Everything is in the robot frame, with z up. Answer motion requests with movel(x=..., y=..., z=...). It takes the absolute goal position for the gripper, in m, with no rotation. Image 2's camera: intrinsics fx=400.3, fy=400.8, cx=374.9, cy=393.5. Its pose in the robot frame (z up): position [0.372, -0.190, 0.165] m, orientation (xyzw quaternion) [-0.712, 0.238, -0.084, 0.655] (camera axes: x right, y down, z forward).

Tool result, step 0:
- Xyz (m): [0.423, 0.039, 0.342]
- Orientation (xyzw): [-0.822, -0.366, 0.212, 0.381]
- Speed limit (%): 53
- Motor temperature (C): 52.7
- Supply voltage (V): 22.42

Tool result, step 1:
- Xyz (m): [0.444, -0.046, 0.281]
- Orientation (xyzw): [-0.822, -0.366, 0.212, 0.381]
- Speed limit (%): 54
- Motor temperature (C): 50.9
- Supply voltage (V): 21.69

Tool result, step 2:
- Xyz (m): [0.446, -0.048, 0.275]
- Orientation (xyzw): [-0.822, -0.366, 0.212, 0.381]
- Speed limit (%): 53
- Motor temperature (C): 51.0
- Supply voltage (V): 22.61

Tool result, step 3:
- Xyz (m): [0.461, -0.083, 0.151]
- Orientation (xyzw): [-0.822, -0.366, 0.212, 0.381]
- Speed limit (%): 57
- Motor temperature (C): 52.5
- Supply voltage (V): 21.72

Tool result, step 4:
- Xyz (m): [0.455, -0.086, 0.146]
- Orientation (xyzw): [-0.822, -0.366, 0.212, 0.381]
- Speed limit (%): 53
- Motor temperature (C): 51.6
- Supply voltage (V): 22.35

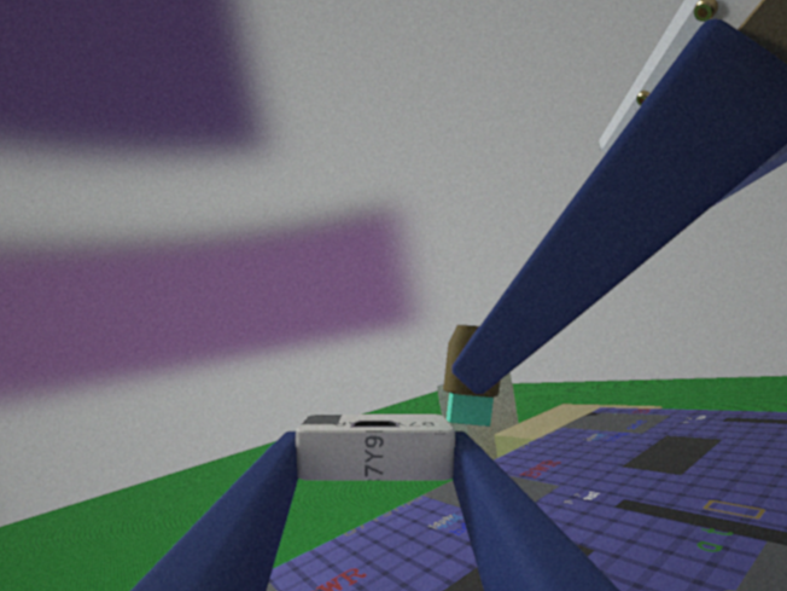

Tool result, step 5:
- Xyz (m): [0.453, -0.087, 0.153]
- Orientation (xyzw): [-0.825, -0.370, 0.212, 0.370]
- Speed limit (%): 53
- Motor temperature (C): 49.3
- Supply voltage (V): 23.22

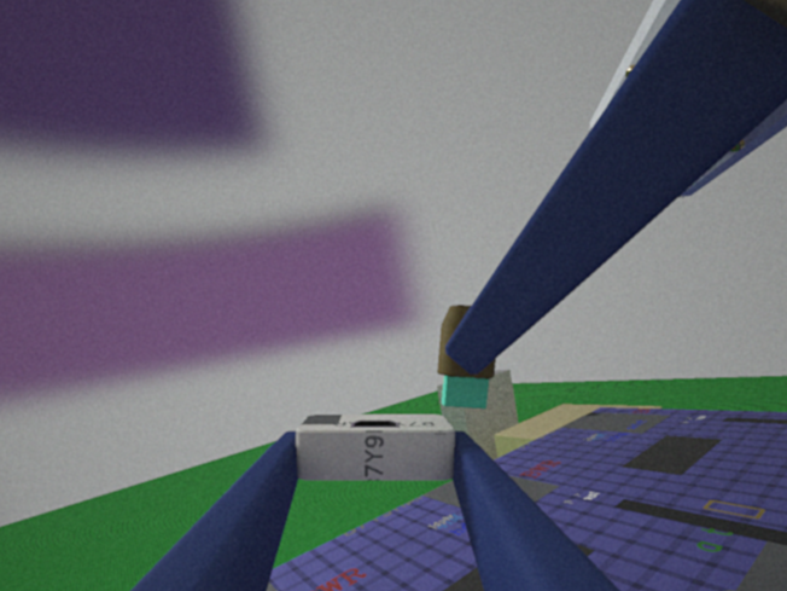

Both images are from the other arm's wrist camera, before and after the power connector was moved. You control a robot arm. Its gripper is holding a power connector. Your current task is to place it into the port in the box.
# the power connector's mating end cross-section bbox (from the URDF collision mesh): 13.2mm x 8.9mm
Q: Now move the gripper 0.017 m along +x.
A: movel(x=0.470, y=-0.087, z=0.153)
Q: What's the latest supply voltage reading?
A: 23.22 V
